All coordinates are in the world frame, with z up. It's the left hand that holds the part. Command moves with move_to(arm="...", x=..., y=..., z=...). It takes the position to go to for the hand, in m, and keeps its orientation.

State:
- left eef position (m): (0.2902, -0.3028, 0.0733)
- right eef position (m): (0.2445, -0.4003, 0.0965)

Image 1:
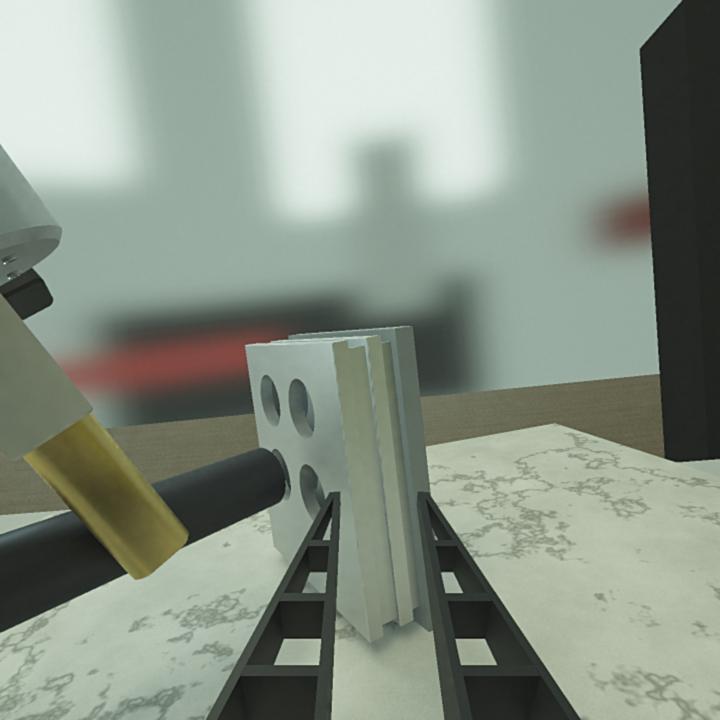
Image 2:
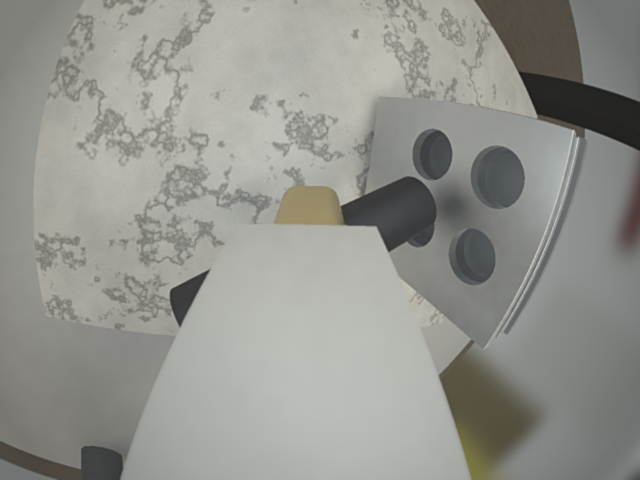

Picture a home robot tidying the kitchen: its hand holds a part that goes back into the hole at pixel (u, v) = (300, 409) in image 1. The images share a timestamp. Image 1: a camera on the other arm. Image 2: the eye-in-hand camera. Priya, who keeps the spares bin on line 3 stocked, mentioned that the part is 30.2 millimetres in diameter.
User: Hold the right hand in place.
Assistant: move_to(arm="right", x=0.2445, y=-0.4003, z=0.0965)
